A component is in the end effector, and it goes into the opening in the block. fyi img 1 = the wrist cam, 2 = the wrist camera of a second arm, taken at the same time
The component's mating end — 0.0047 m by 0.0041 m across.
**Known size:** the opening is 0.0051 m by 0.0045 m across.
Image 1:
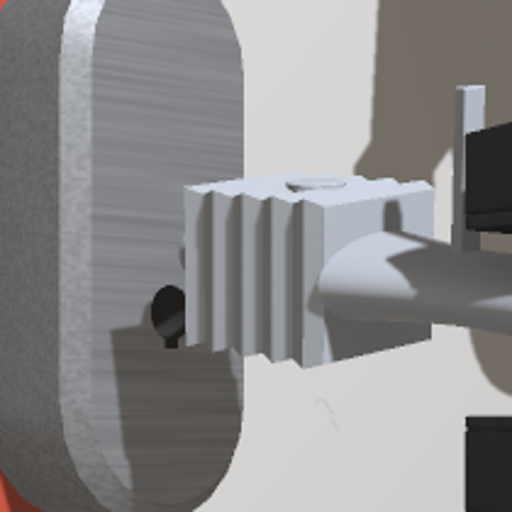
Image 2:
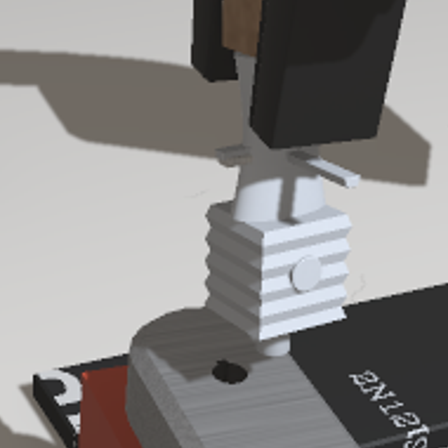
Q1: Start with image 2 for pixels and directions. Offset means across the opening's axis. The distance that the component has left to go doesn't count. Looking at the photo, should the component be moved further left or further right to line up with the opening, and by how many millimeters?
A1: Further left, 4.8 mm
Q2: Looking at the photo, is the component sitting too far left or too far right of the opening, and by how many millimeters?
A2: Too far right, 4.8 mm
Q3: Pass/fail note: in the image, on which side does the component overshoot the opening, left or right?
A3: Right
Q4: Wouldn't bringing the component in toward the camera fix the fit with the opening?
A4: No
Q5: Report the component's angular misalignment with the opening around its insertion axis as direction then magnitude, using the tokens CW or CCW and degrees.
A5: CCW 10
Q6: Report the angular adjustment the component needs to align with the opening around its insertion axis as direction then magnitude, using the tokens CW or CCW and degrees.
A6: CW 10
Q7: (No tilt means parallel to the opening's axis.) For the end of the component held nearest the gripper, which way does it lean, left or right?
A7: left
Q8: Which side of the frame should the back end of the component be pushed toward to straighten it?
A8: Right
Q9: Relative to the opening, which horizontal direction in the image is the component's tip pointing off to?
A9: Right
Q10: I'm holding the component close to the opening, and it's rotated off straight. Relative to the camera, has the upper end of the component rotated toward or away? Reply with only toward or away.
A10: away
